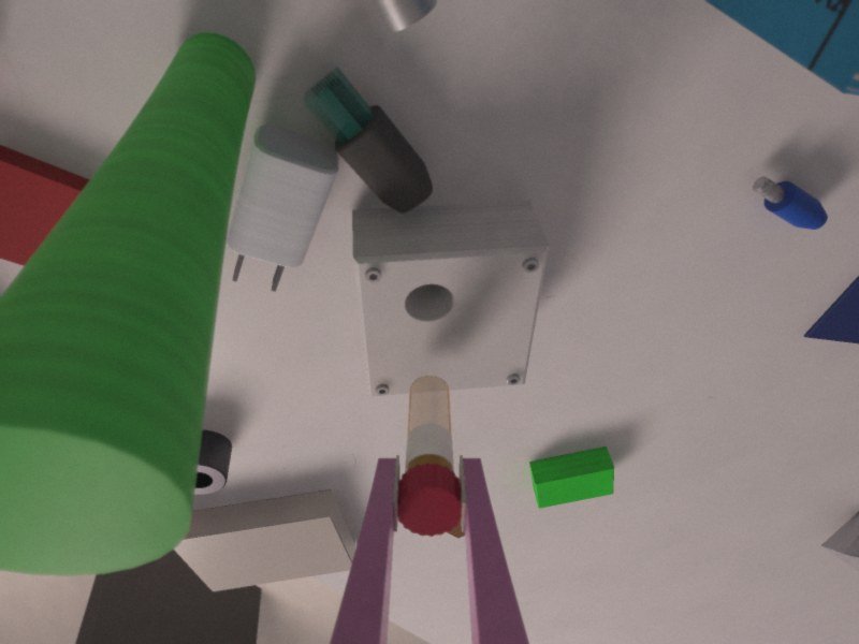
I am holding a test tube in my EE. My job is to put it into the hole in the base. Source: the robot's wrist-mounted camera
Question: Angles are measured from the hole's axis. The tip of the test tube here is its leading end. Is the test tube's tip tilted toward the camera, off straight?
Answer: No.
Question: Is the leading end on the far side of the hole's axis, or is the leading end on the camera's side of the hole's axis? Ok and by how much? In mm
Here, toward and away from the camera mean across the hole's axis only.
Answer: 33.2 mm to the far side
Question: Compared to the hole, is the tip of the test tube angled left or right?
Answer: Right.
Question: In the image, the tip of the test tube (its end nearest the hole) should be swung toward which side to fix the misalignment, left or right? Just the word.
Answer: left
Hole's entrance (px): (429, 303)
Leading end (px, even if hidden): (429, 391)
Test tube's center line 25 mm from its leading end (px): (429, 436)
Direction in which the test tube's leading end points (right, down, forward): [0.00, -0.45, 0.89]
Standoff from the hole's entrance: 8.2 mm
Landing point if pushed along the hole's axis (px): (427, 373)
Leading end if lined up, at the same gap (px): (432, 320)
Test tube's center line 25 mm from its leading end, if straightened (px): (437, 451)
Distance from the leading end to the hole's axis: 33.5 mm
